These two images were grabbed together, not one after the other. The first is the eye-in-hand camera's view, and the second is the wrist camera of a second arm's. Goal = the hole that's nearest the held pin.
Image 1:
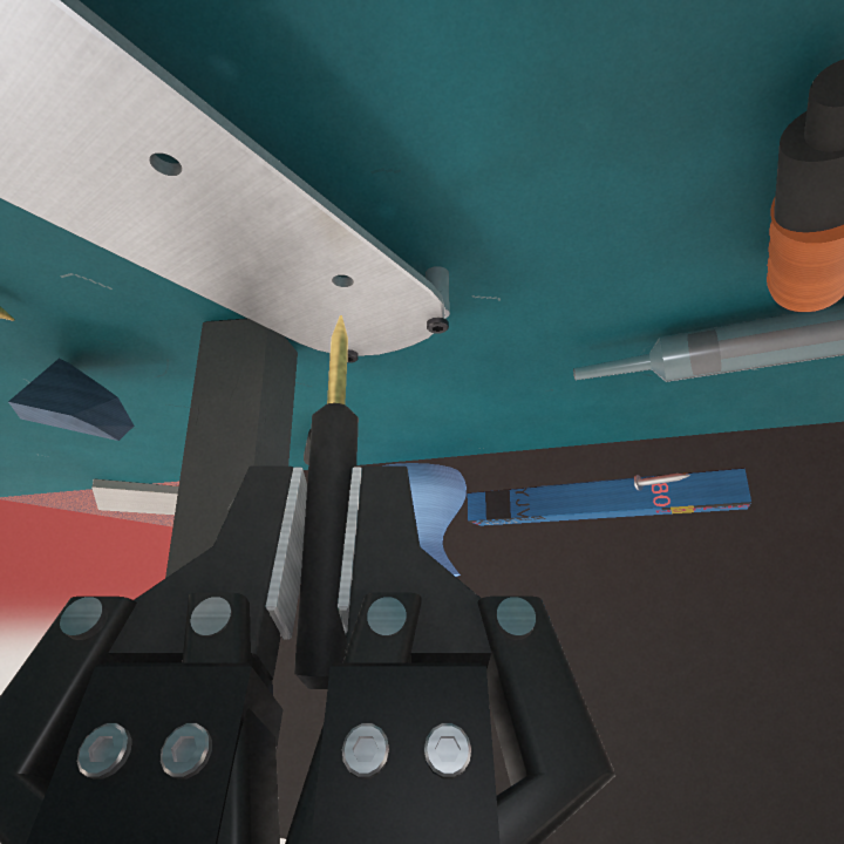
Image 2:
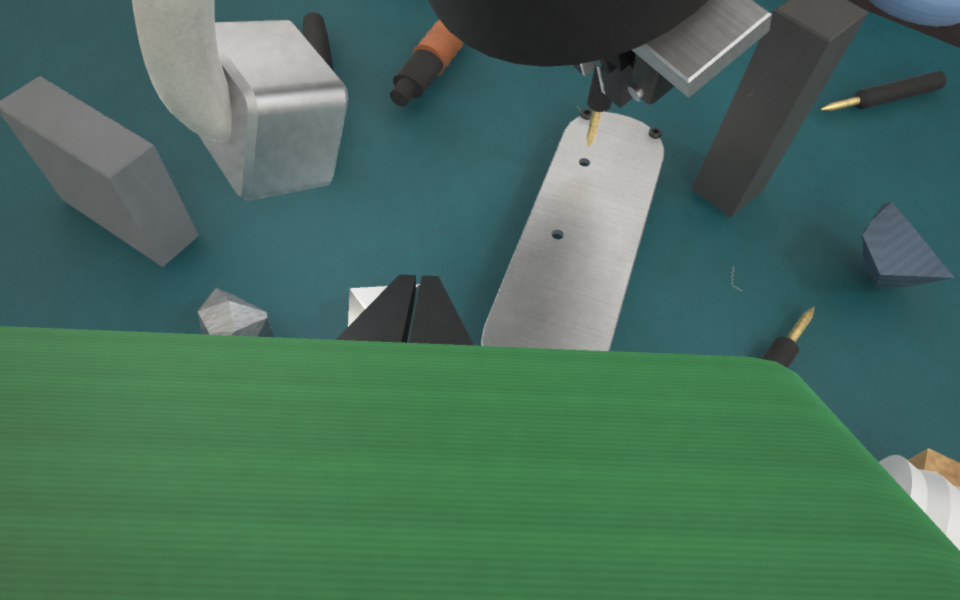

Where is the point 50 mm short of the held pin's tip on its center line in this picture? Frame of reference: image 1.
(324, 618)
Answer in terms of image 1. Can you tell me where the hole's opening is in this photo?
(342, 281)
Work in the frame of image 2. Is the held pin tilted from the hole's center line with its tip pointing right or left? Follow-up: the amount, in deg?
0°
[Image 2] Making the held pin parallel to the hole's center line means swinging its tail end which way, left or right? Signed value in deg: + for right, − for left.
0
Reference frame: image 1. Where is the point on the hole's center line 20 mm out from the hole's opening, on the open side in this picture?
(337, 383)
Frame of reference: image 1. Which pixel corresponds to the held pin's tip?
(341, 315)
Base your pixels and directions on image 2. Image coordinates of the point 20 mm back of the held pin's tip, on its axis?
(599, 100)
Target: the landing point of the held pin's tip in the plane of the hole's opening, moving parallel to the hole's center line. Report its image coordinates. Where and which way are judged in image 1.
(342, 281)
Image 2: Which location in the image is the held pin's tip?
(588, 147)
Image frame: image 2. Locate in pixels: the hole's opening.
(584, 162)
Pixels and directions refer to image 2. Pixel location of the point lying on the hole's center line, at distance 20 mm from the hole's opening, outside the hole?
(595, 118)
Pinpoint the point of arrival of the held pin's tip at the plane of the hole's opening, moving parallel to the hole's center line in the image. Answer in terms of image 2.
(584, 162)
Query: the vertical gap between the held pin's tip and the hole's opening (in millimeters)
7.0 mm
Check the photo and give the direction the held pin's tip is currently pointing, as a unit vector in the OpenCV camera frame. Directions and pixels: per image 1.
[0.00, -0.95, 0.32]
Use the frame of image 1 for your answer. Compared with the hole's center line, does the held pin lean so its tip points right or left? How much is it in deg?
0°
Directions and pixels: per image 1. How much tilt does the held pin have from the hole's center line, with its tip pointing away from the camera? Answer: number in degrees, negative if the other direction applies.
0
